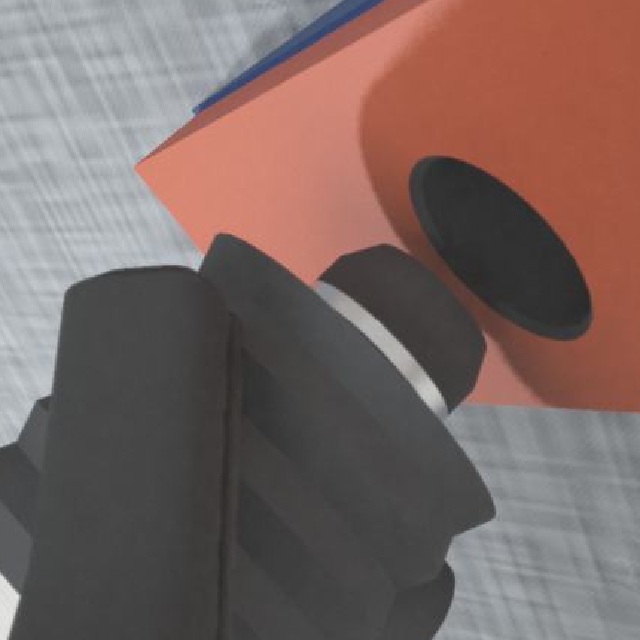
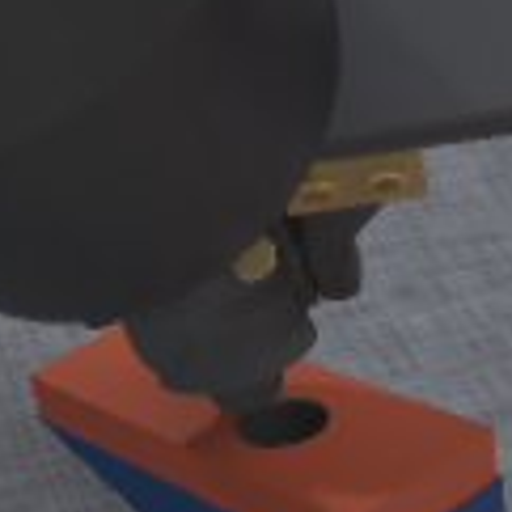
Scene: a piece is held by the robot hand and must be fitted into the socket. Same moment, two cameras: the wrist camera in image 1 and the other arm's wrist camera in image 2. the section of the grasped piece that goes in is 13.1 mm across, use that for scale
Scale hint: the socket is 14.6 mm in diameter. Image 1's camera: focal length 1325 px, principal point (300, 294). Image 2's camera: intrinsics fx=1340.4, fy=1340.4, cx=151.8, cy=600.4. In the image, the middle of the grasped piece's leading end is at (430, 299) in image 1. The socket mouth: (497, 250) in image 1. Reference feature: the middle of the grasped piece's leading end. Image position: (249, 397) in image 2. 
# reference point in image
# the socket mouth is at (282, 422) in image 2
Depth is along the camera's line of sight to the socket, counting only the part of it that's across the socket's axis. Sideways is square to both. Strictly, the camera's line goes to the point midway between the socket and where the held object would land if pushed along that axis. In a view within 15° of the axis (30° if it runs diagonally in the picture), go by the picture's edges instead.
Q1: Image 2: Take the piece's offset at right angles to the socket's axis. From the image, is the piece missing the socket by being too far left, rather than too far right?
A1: Yes
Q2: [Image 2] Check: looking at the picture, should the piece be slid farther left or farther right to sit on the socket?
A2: Farther right
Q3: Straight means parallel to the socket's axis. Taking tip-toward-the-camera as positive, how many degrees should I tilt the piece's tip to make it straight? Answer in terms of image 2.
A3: -3.6 degrees
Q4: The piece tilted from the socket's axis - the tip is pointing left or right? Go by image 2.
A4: right
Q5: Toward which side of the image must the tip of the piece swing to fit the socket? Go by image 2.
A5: Left
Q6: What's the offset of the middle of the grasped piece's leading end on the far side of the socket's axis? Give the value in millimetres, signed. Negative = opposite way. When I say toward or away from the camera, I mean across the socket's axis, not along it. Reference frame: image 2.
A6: +4.2
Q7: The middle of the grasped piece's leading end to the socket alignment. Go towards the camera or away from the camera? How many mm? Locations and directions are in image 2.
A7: towards, 4.2 mm
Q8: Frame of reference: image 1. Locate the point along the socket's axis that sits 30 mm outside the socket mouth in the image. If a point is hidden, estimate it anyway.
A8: (166, 569)
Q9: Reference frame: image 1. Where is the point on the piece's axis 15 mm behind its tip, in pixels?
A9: (278, 448)
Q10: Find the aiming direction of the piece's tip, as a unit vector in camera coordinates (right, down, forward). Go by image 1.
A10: [0.71, -0.68, 0.19]
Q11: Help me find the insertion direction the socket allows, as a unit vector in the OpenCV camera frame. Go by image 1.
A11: [0.70, -0.64, 0.31]
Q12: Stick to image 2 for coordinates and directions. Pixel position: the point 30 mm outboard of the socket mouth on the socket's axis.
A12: (252, 251)
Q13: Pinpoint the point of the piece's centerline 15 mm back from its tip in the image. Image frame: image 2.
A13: (225, 314)
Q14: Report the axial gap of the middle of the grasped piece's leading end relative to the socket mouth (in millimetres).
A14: 3.4 mm
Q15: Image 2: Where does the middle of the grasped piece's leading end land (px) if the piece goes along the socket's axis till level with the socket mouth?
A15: (253, 414)
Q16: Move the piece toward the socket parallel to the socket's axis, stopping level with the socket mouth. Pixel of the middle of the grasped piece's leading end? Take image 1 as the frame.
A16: (463, 268)
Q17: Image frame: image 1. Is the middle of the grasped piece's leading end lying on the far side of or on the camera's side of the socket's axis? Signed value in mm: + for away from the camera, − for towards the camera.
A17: +6.1
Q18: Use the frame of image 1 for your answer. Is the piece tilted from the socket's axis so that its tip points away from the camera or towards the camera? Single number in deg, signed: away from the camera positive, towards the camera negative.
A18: -6.8
